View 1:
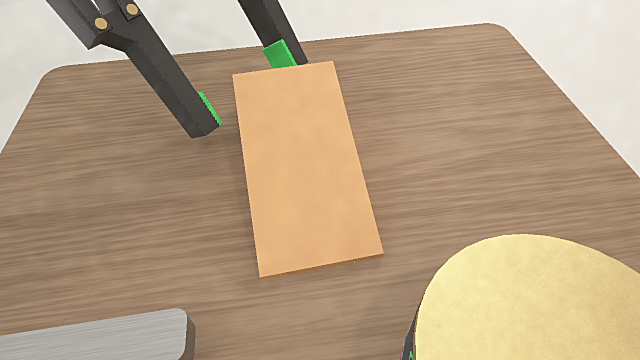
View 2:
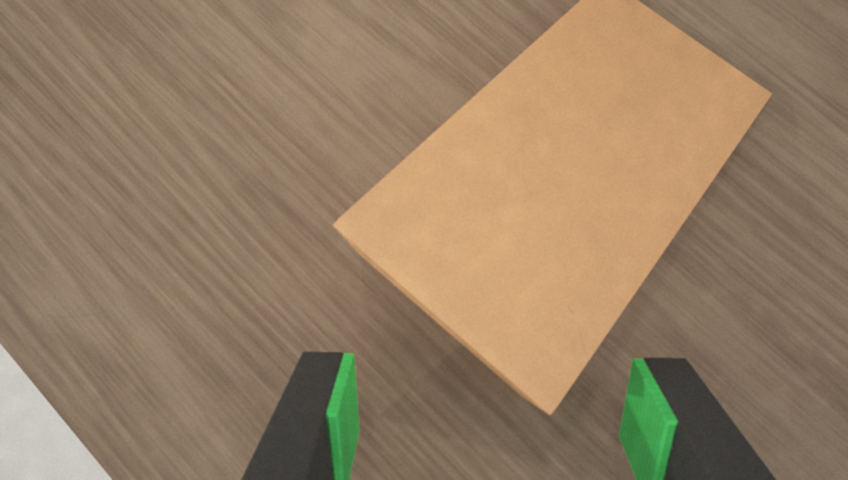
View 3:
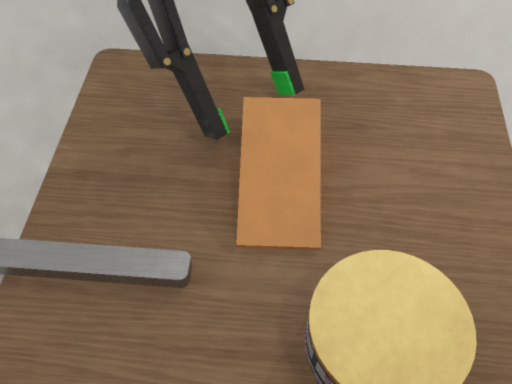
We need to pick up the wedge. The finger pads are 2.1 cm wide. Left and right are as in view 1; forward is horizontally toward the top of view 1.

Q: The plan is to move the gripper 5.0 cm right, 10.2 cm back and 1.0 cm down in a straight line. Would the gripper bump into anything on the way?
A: Yes.
